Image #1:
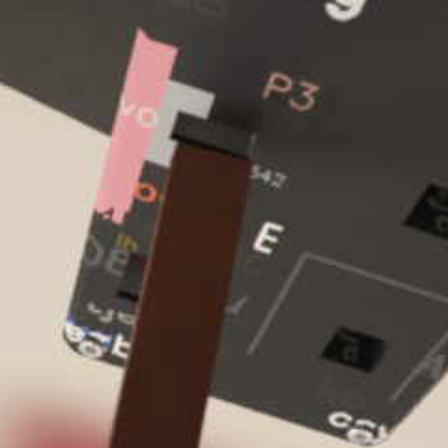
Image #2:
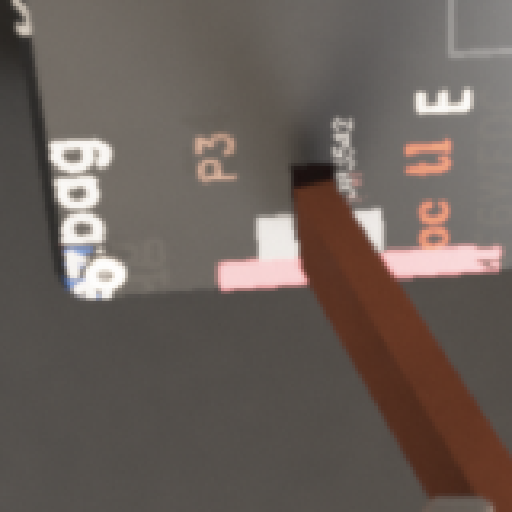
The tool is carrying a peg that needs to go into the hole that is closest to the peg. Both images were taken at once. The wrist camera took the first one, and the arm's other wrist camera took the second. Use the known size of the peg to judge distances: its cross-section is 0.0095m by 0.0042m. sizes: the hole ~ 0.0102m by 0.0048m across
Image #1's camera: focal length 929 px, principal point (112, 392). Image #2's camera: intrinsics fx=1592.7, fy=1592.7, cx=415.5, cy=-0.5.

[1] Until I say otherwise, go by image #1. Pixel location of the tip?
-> (211, 158)
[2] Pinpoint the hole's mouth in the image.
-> (212, 137)
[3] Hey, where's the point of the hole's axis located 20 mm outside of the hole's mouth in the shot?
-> (179, 254)
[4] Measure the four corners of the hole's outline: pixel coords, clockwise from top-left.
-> (178, 109), (257, 136), (245, 164), (168, 139)
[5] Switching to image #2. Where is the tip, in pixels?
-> (314, 221)
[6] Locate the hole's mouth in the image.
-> (315, 202)
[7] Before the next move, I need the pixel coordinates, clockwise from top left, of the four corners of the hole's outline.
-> (290, 165), (337, 162), (340, 238), (294, 242)
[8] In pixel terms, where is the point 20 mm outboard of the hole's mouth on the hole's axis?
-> (326, 337)
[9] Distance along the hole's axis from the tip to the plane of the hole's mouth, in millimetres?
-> 3.8 mm
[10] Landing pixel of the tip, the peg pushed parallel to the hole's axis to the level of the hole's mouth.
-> (312, 198)
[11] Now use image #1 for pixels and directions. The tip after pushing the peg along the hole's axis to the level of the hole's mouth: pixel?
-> (217, 137)
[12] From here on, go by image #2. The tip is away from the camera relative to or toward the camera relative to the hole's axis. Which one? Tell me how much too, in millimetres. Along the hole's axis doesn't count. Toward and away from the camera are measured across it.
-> toward, 0.6 mm
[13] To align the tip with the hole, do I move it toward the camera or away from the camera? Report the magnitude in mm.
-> away, 0.6 mm
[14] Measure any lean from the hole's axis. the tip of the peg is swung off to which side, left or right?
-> left
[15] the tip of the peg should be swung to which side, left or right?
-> right
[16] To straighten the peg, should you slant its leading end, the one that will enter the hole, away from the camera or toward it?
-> toward
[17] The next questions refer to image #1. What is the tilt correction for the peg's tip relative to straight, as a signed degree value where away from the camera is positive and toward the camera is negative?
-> +16.3°
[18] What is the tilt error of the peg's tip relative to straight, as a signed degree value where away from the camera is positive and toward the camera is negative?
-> -16.3°
